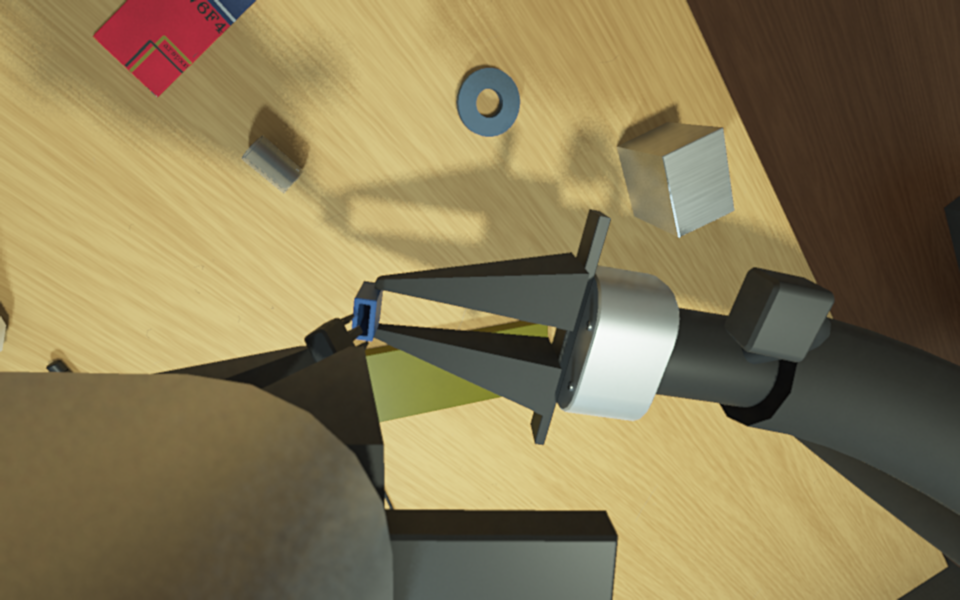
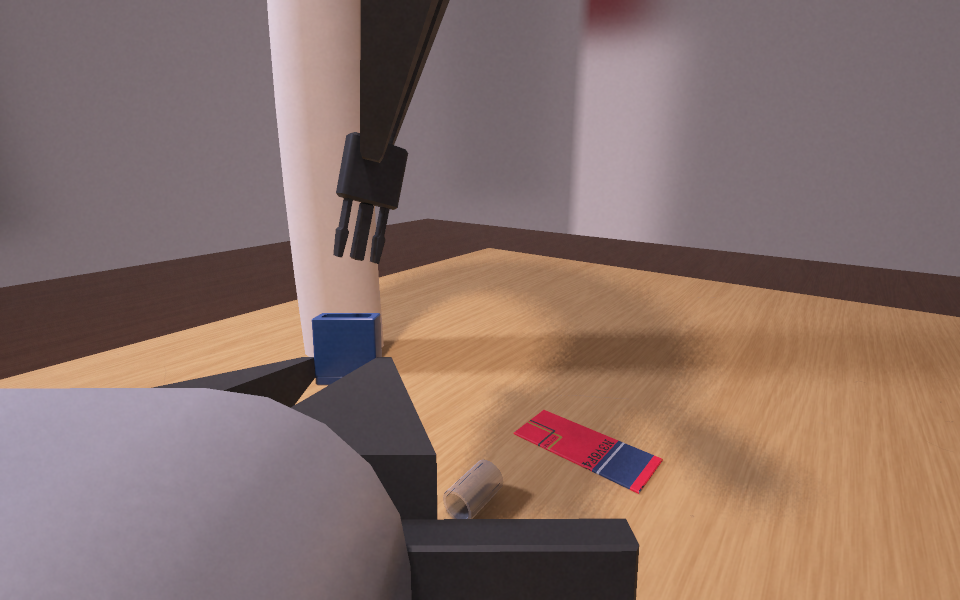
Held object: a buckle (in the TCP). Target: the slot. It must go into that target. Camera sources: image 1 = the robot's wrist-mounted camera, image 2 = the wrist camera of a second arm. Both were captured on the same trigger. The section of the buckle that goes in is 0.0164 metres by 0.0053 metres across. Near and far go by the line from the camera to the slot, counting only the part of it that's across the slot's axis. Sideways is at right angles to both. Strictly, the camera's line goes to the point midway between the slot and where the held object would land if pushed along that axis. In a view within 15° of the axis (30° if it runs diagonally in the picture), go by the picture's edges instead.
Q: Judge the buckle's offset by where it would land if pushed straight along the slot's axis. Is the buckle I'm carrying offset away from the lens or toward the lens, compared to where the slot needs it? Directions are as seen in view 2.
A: It's offset toward the lens.

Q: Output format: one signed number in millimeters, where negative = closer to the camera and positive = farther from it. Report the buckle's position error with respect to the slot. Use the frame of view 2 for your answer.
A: -1.3

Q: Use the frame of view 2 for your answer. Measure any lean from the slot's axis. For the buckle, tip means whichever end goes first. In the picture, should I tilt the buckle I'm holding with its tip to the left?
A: No

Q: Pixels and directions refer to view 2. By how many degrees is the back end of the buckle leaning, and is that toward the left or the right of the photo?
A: 13°, toward the right.

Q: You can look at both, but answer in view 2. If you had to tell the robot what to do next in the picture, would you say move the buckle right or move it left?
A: I'd say move it left.
